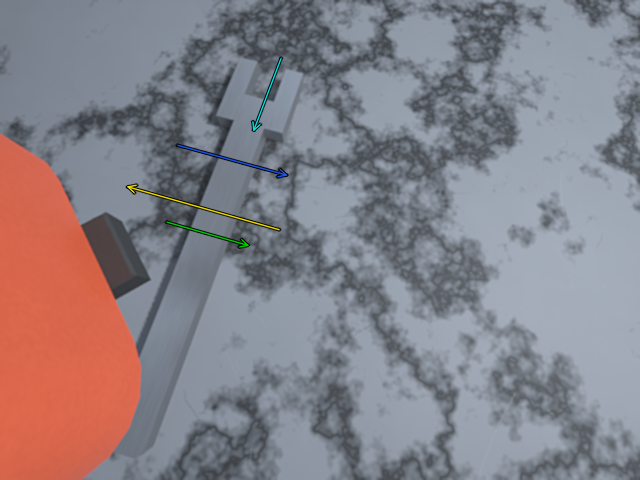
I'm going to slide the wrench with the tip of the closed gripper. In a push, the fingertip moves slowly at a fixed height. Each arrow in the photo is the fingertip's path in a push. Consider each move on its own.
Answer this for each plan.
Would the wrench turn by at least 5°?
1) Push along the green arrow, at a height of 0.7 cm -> Yes
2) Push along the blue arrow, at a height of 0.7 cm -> Yes
